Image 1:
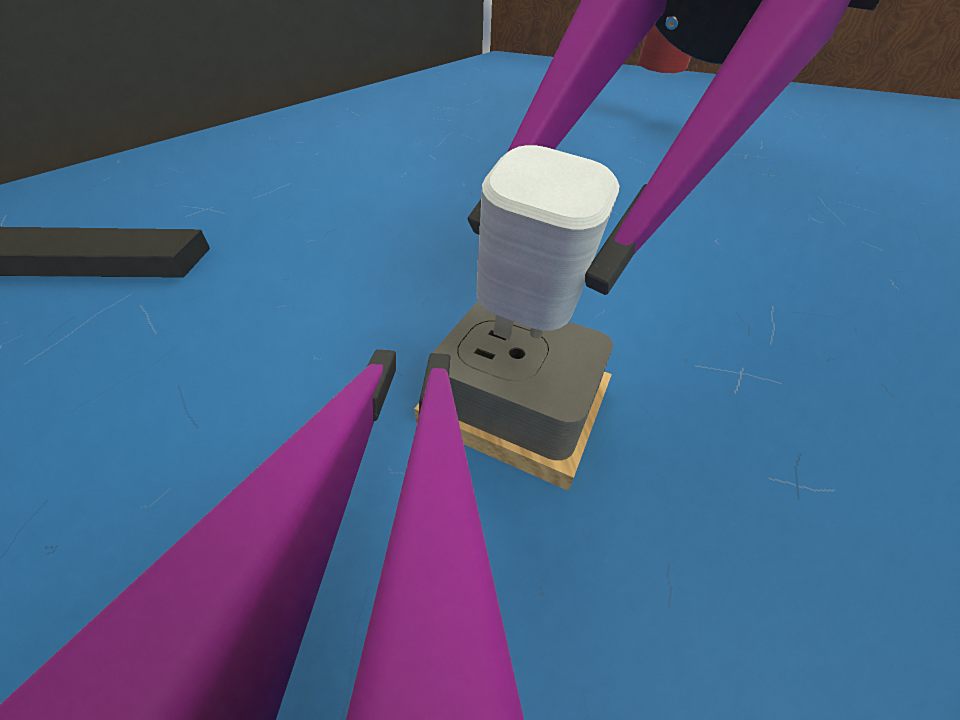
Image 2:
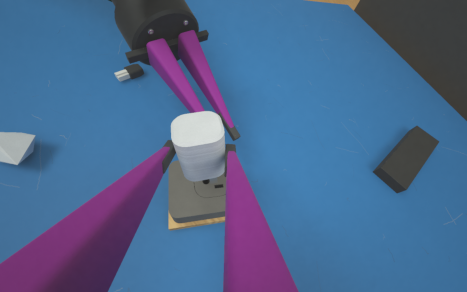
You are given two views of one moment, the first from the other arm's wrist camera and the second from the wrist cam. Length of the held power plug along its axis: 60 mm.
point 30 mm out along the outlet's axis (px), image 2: (214, 165)
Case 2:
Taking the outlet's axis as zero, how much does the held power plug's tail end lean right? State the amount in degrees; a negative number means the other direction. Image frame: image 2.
-8
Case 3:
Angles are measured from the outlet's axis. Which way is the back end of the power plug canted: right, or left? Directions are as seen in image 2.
It's canted left.
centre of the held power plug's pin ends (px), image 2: (206, 177)
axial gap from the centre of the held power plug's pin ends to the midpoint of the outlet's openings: 11.2 mm
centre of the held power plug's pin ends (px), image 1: (521, 328)
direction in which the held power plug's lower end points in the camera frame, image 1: [-0.05, 0.55, 0.83]
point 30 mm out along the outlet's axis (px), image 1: (509, 283)
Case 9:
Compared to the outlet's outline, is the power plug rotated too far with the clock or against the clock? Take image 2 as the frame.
against
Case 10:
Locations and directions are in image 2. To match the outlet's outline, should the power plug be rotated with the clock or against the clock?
with
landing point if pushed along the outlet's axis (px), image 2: (206, 182)
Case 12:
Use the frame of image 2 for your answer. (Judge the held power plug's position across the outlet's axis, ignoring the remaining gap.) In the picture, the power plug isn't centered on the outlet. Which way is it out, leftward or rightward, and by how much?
Leftward, 5.3 mm
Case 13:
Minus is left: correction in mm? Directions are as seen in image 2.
5.3 mm
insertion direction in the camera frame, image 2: [-0.15, 0.53, 0.84]
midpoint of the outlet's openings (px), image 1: (503, 348)
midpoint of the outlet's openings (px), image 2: (212, 180)
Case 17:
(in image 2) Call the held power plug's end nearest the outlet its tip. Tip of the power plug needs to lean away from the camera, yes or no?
Yes
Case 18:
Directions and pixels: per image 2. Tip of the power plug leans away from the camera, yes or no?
No
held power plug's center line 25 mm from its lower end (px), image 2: (203, 160)
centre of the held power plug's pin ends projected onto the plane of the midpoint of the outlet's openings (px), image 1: (518, 350)
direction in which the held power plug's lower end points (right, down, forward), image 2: [-0.01, 0.66, 0.75]
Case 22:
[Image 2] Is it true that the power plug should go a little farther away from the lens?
Yes
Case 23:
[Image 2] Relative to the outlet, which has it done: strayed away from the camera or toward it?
toward
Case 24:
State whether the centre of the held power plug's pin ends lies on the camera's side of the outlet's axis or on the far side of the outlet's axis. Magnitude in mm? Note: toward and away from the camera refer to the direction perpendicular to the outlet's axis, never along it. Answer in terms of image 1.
0.5 mm to the camera's side
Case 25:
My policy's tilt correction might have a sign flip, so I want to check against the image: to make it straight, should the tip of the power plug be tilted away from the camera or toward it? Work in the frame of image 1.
The tip should be tilted toward the camera.
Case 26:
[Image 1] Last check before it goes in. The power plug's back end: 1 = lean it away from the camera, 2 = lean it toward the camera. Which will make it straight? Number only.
1
